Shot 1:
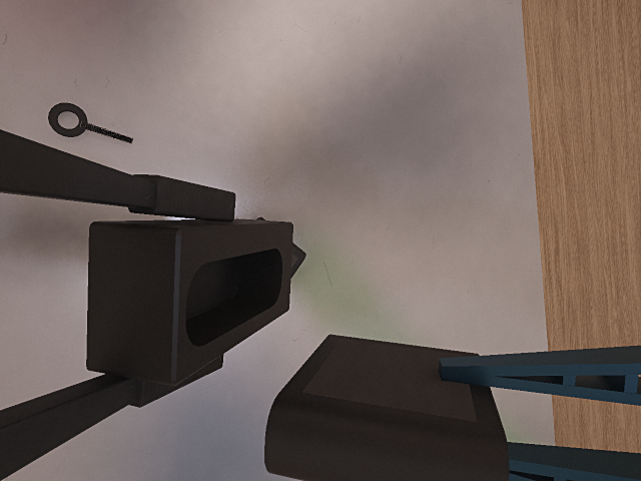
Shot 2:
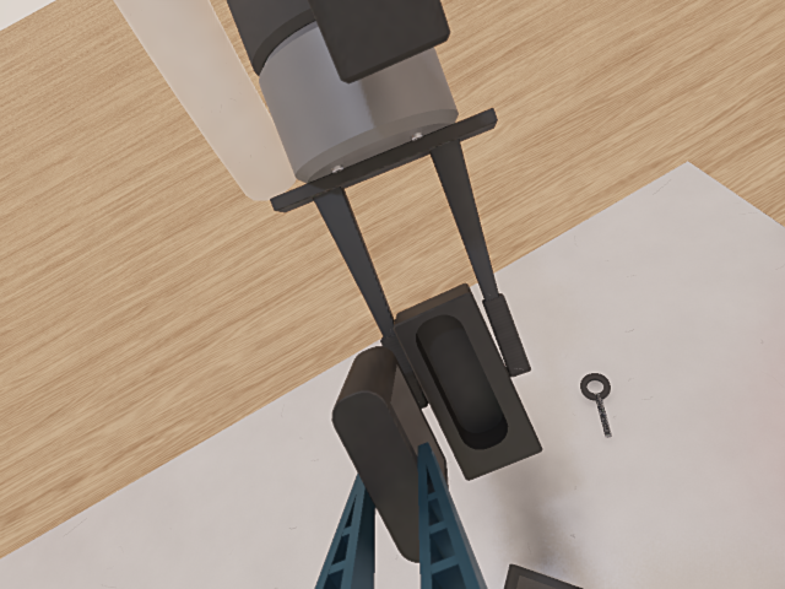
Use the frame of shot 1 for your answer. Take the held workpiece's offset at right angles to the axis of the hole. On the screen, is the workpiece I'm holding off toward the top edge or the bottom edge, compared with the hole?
bottom
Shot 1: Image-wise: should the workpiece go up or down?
Up
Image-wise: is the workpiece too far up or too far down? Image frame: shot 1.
Too far down
